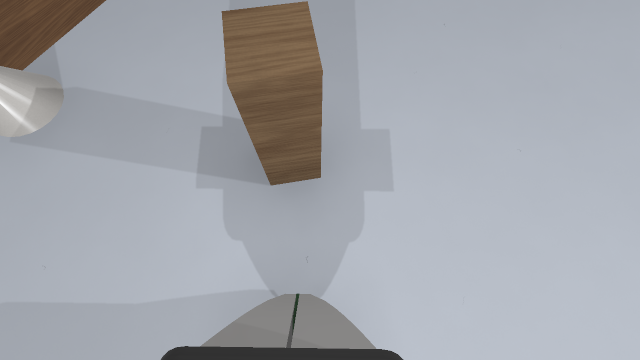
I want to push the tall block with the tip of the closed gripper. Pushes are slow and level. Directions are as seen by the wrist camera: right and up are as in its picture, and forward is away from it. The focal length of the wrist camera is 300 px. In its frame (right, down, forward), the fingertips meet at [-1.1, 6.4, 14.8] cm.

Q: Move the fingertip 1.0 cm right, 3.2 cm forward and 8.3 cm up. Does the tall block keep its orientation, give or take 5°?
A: No

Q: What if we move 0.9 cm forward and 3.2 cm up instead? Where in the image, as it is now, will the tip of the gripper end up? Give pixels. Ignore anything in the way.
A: [299, 240]
